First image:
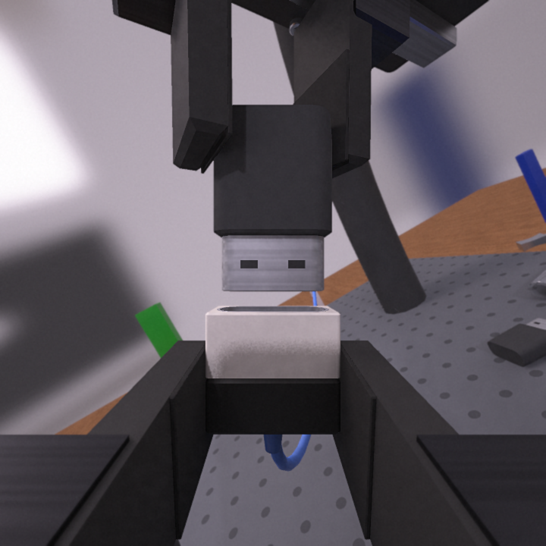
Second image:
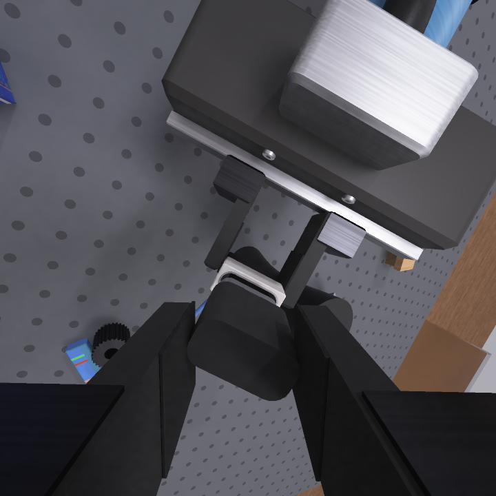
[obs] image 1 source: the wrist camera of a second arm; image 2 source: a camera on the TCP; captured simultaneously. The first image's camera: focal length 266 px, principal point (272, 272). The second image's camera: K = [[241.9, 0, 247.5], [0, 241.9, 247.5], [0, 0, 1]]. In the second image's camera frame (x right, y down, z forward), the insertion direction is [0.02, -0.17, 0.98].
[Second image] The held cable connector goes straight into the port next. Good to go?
Yes. It's lined up and straight, so push it straight in.

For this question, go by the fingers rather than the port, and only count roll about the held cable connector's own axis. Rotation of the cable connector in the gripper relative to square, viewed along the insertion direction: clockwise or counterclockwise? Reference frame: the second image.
Clockwise

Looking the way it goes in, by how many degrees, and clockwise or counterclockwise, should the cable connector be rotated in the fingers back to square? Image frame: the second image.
It should be rotated 27° counterclockwise back to square.
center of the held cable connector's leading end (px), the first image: (272, 290)
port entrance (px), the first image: (272, 308)
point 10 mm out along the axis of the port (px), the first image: (272, 262)
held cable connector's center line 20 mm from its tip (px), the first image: (272, 197)
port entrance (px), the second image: (247, 292)
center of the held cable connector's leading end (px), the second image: (247, 296)
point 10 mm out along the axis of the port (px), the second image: (247, 303)
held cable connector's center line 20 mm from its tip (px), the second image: (246, 323)
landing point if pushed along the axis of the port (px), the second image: (247, 292)
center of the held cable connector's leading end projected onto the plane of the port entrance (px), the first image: (272, 308)
